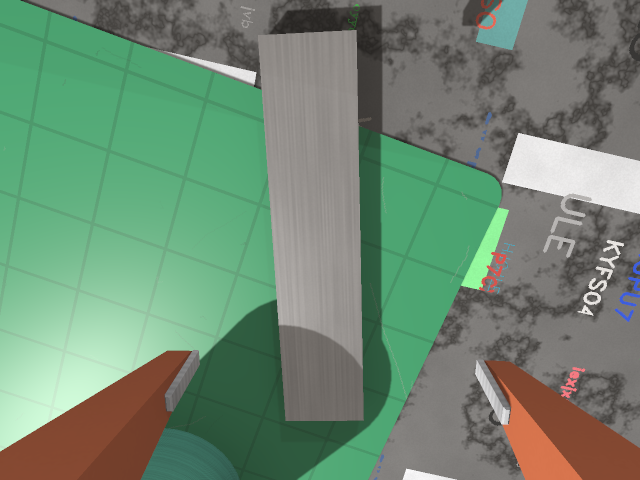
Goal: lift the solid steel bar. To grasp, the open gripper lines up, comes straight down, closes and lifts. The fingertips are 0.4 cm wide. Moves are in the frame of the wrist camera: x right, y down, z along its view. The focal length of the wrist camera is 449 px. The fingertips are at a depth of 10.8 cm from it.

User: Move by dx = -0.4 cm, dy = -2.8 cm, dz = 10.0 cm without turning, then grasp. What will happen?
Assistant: It's held firmly, and lifts cleanly.
